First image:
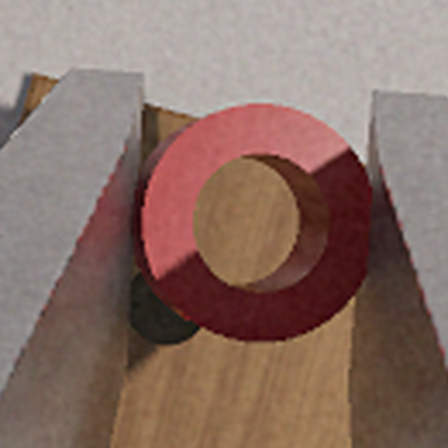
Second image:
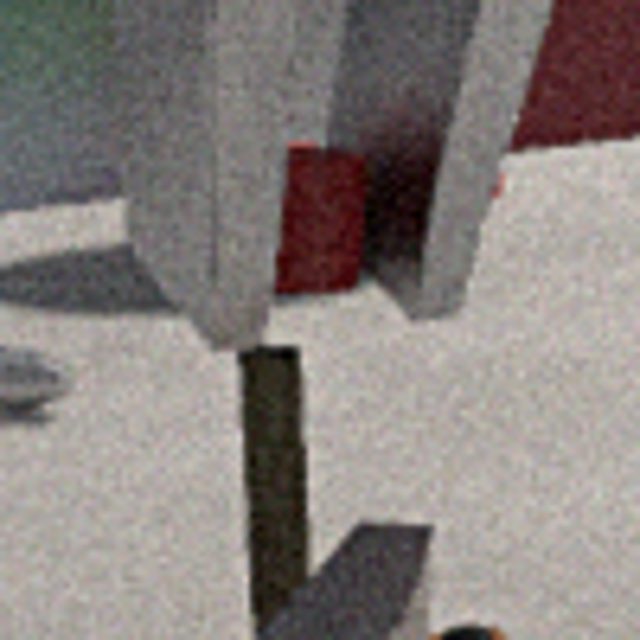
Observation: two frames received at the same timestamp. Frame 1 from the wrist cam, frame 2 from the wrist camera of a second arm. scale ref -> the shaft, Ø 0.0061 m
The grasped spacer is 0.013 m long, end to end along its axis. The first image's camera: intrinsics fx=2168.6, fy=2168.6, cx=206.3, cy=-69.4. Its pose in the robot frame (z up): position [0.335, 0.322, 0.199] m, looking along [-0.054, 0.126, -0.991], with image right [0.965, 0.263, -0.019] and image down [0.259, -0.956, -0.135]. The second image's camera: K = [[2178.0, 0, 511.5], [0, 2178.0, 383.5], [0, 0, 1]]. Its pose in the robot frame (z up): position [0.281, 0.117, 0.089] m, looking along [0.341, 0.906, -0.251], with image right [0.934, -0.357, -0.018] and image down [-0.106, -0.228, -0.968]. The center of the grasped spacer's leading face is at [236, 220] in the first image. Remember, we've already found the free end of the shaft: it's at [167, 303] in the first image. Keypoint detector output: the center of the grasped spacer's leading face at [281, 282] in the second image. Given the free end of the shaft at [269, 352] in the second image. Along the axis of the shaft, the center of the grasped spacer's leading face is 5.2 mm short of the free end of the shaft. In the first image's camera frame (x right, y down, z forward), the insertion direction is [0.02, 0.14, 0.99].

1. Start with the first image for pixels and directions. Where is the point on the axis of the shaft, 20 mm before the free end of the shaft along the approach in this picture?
[155, 314]
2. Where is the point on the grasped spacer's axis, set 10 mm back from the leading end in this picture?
[254, 222]
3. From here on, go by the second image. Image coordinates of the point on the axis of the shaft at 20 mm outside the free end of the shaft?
[259, 144]
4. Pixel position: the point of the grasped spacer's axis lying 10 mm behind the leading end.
[288, 181]
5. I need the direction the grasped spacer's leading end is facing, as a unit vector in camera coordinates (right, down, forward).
[-0.09, 0.98, 0.19]
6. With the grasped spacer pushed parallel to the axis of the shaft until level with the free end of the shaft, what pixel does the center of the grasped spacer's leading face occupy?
[283, 333]
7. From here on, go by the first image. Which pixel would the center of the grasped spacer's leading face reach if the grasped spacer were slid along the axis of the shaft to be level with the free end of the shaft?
[236, 220]
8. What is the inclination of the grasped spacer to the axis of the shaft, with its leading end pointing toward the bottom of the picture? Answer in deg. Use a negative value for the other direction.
-0.7
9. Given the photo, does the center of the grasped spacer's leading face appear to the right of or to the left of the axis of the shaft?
Right
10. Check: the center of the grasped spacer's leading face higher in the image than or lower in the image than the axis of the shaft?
Higher
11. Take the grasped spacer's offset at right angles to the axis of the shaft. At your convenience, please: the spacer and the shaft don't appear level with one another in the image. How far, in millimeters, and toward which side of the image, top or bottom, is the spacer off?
Toward the top, 6 mm
